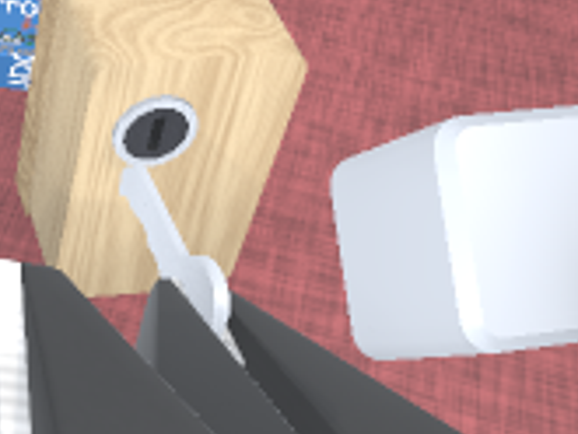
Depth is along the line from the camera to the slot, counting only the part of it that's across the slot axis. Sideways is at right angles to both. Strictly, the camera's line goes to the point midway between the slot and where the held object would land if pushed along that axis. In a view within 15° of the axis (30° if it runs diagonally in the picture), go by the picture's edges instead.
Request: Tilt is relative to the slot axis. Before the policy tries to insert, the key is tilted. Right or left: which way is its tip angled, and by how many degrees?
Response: Left, 3 degrees

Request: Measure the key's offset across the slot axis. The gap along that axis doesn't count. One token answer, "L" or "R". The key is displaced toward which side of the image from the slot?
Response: L

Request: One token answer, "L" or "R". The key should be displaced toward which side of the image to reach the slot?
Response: R

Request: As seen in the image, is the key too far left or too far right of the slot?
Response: Too far left
